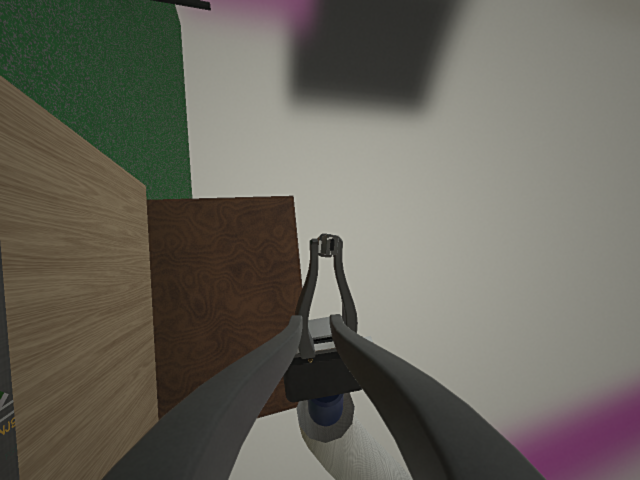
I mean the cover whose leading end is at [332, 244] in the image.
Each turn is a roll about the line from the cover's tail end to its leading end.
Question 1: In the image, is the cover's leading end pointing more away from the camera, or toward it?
Toward
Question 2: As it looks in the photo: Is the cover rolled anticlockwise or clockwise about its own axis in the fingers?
Clockwise
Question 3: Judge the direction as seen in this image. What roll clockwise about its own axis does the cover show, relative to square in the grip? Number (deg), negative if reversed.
11
